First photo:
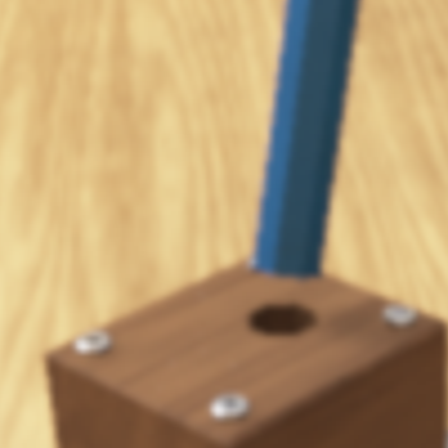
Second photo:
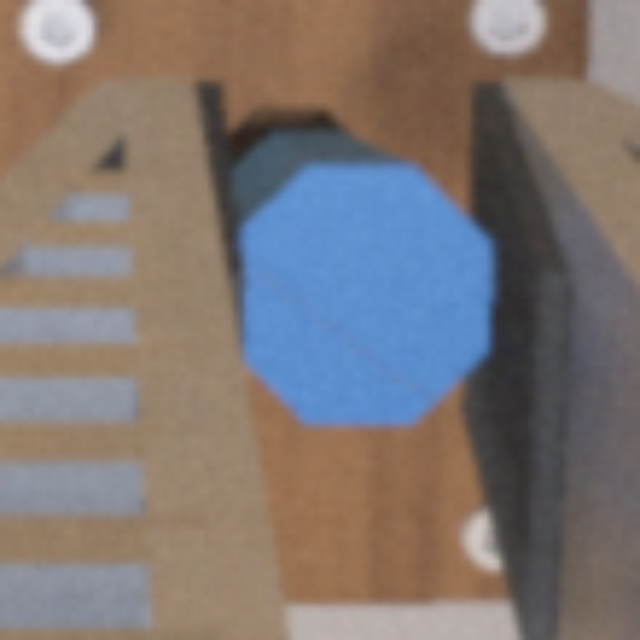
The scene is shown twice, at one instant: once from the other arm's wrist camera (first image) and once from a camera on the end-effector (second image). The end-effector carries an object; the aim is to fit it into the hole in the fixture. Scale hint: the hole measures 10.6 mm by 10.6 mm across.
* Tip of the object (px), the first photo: (286, 268)
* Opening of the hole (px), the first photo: (282, 319)
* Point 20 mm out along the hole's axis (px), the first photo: (276, 197)
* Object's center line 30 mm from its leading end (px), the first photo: (314, 64)
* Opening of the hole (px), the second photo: (289, 185)
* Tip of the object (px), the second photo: (306, 212)
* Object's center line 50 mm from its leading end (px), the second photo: (330, 248)
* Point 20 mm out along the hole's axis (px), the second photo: (300, 278)
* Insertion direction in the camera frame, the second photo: [0.02, -0.31, 0.95]
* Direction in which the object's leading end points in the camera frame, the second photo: [0.03, -0.06, 1.00]
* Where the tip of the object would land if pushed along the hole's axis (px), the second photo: (302, 174)
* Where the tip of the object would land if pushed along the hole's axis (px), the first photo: (289, 319)
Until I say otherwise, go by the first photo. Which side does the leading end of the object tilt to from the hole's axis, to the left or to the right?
Left
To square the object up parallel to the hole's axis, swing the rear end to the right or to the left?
Left
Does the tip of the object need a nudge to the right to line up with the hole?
No
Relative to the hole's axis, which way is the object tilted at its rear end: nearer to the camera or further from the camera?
Further
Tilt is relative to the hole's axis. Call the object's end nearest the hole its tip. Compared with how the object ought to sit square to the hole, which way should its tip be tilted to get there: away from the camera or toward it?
Away from the camera
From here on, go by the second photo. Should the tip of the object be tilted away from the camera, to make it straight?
No
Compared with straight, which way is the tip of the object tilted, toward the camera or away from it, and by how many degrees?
Away from the camera, 15°
